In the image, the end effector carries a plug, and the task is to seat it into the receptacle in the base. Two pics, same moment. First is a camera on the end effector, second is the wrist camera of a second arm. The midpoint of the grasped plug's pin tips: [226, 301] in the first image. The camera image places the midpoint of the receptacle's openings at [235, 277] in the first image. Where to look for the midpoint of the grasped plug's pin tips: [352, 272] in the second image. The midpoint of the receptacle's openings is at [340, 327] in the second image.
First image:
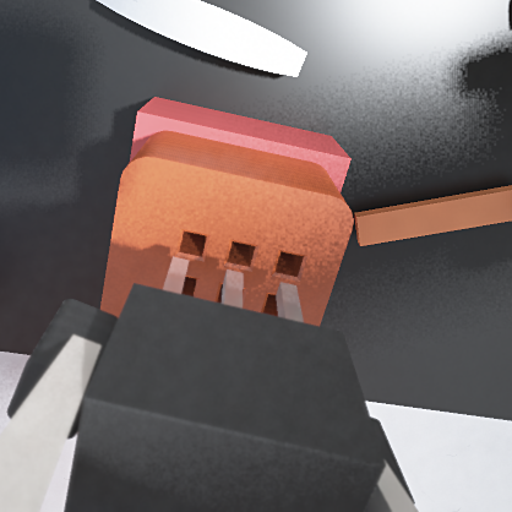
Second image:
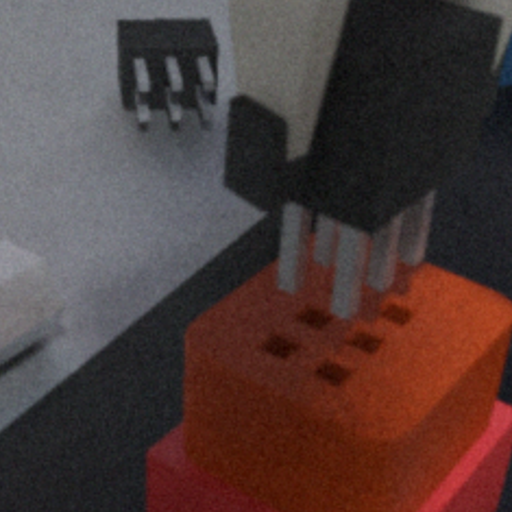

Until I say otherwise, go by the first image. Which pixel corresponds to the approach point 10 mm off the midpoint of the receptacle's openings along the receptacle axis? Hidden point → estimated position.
[235, 298]
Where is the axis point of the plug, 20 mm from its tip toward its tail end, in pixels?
[222, 359]
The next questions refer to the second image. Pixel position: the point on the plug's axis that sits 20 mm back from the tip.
[364, 180]
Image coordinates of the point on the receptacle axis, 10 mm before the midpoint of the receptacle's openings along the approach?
[345, 285]
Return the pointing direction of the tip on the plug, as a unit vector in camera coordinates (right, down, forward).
[-0.06, 0.83, 0.56]
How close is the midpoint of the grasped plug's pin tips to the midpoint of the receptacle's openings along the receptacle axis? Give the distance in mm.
12.0 mm
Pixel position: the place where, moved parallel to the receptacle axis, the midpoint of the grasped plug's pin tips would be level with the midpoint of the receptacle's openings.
[345, 322]
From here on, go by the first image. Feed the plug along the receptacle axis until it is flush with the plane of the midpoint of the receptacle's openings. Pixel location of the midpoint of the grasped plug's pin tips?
[227, 275]
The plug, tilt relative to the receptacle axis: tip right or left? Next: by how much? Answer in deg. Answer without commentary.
1° right
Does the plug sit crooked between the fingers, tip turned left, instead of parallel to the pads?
no
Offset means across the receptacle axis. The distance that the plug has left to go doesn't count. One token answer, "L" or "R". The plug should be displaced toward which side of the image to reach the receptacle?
R
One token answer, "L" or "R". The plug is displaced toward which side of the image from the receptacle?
L
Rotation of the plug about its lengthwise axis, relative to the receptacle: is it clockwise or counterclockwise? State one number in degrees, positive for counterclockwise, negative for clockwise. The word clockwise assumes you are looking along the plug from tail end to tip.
-1
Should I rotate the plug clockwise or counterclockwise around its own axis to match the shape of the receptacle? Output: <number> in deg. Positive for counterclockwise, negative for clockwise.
1
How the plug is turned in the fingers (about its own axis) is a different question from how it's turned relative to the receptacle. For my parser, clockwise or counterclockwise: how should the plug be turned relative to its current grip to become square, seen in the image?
clockwise
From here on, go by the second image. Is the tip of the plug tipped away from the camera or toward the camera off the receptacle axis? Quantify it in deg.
1° toward
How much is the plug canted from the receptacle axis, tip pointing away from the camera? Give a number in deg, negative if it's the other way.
-1
